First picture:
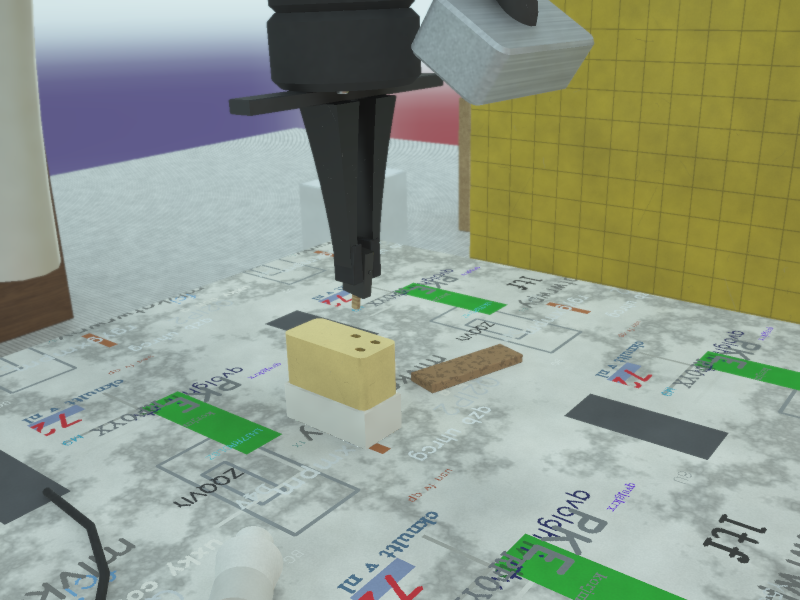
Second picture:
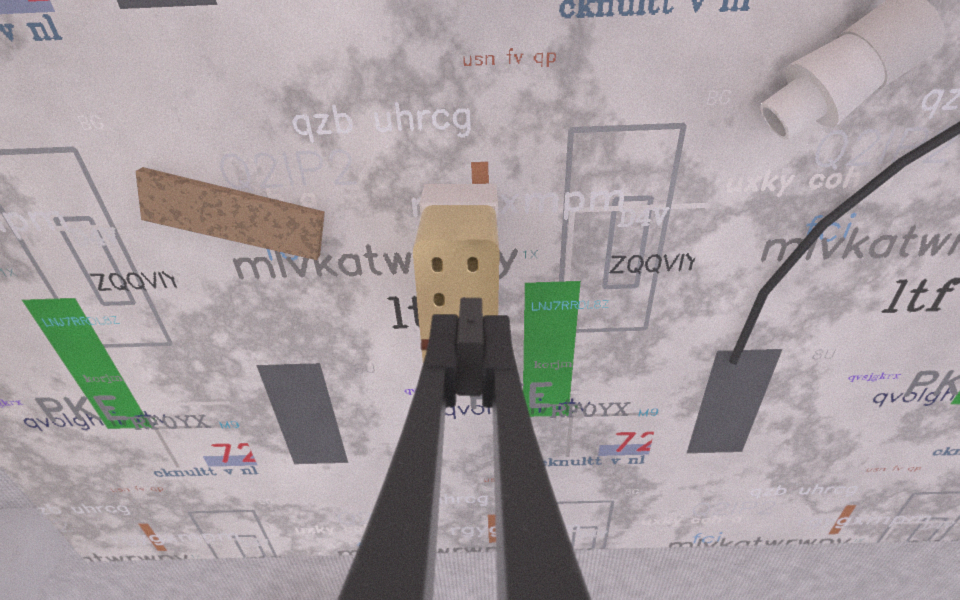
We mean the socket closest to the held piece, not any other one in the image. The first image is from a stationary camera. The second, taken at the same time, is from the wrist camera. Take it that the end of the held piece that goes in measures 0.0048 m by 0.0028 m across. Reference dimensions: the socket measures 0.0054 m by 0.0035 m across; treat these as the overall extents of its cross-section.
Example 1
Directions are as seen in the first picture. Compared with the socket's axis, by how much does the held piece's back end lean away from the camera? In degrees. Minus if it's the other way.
-5
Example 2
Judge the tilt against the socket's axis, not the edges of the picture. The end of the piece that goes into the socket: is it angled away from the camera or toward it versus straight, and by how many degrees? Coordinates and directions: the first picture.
Away from the camera, 5°
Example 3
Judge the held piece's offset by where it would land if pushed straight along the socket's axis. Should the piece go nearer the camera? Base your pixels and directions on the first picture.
Yes
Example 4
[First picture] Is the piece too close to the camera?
No.
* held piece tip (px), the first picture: (355, 308)
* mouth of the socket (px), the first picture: (360, 349)
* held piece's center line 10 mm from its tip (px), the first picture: (356, 289)
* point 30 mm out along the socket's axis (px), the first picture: (357, 292)
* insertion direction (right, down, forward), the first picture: [0.02, 0.94, 0.35]
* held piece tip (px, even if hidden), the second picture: (471, 307)
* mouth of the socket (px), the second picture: (472, 264)
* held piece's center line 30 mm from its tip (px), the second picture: (469, 368)
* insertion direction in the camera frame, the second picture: [0.00, -0.55, 0.84]
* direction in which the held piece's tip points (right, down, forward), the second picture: [-0.01, -0.44, 0.90]
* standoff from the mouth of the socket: 21.3 mm
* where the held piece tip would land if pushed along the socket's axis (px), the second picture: (471, 270)
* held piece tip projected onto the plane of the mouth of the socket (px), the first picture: (357, 348)
